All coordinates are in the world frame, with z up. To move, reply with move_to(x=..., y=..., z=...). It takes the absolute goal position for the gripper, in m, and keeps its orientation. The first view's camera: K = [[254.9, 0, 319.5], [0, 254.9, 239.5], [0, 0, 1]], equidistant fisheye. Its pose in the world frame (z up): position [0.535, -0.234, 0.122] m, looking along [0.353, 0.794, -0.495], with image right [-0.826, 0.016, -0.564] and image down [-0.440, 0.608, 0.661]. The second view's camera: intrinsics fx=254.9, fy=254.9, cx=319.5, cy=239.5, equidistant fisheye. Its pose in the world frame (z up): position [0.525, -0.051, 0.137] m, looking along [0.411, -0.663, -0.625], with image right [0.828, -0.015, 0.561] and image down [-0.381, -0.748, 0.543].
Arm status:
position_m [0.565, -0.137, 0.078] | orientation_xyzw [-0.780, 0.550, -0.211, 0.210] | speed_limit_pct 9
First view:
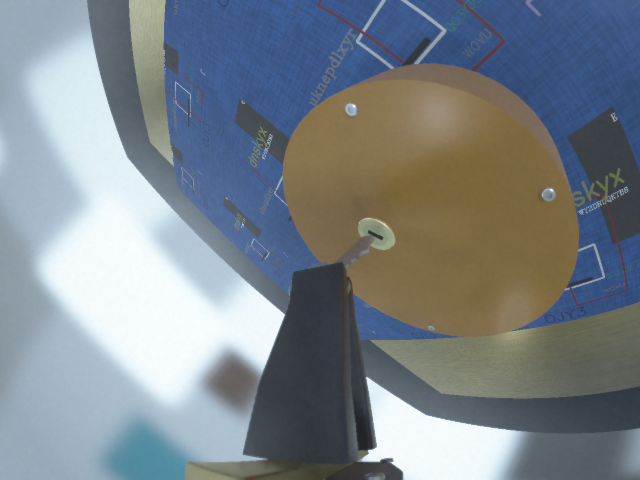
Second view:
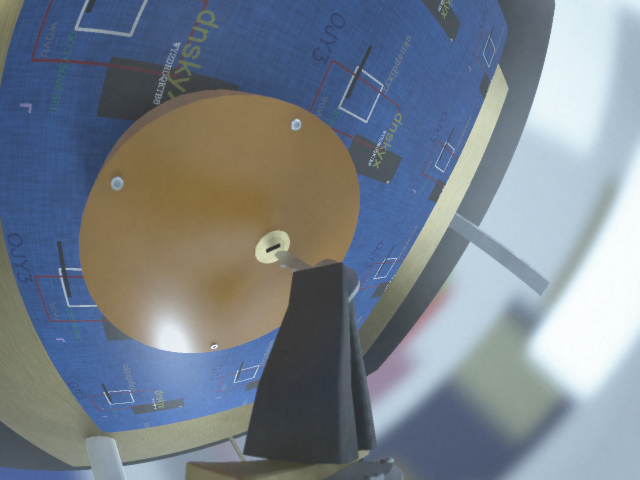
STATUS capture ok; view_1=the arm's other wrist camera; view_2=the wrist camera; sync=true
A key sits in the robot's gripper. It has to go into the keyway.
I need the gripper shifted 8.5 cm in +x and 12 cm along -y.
move_to(x=0.650, y=-0.257, z=0.078)
